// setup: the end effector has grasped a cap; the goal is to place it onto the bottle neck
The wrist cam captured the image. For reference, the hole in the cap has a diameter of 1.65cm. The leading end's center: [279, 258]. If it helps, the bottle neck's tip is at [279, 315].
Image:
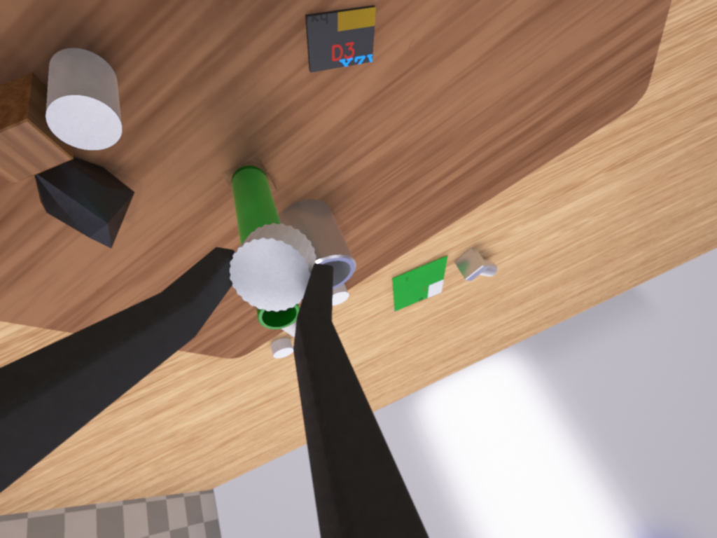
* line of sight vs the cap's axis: 27°

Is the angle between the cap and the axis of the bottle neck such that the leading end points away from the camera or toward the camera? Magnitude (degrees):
away, 18°

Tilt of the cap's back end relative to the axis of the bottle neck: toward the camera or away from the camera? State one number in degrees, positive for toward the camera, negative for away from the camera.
18
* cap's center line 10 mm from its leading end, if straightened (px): [285, 280]

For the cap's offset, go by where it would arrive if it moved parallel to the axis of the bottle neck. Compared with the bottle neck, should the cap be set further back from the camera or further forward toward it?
Further back

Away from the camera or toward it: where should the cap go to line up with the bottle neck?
Away from it
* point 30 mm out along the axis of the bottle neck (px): [294, 383]

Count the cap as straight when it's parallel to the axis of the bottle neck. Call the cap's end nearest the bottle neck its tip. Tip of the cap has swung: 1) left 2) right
2
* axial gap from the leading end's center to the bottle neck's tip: 7.6 mm
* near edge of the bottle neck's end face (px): [275, 300]
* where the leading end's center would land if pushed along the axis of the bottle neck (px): [275, 243]
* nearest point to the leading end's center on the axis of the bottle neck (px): [282, 330]
